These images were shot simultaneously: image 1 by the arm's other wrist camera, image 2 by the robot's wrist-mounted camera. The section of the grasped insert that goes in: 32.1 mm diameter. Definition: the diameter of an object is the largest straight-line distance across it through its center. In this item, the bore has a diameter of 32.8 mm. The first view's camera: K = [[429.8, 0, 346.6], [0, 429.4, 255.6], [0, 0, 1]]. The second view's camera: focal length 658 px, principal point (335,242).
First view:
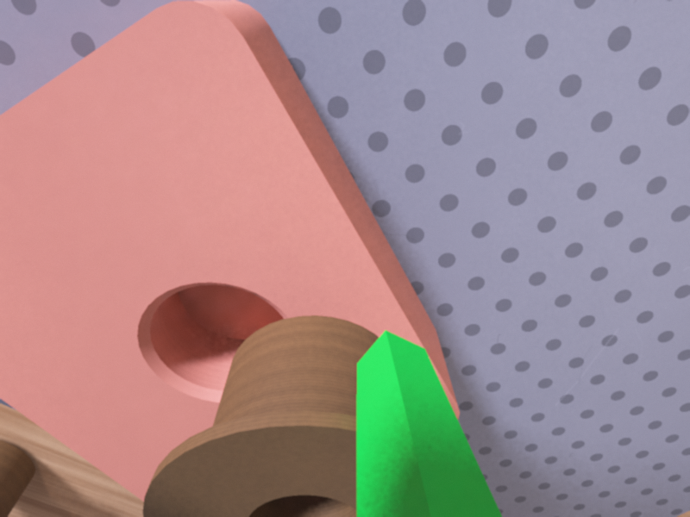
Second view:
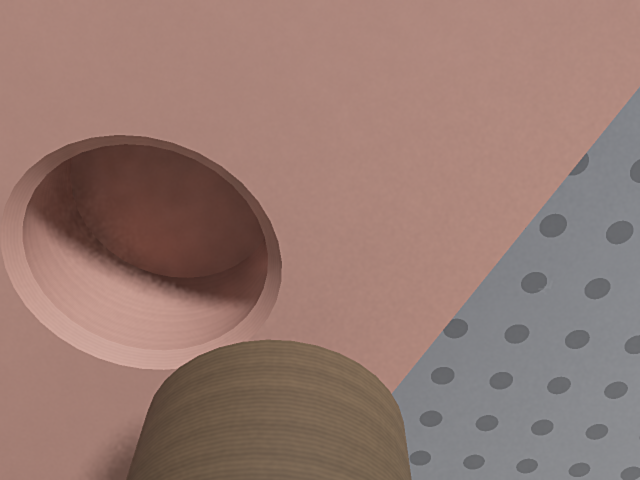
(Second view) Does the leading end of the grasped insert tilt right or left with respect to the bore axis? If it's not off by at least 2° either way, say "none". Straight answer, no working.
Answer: none

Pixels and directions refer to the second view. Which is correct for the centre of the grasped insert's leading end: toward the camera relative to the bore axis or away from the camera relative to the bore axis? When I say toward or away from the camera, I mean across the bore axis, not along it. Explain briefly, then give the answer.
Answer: The second view: leading end at (276,440), bore at (143,264)
The first view: leading end at (315,381), bore at (220,348)
Let g be the gap along the axis, d the offset away from the second view's camera, and s the offset to the right in the second view
s ≈ 21.5 mm
In the second view it looks 14.1 mm out along the axis: 0.59 g + 0.79 d - 0.16 s = 14.1
In the first view it looks 18.7 mm across the axis (right is positive): 0.89 d + 0.45 s = 18.7
Solving: g = 16.2 mm, d = 10.1 mm
Final answer: away
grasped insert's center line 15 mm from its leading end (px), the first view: (310,453)
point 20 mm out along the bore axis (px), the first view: (195,422)
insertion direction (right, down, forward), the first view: [-0.01, -0.51, 0.86]
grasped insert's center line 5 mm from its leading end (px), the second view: (273,473)
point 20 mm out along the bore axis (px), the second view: (99,366)
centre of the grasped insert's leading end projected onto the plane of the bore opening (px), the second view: (283,353)
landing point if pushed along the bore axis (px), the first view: (319,325)

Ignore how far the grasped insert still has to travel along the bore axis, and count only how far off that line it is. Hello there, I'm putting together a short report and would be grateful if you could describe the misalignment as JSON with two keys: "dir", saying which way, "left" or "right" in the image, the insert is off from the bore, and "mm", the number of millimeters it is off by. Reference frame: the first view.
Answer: {"dir": "right", "mm": 20.5}
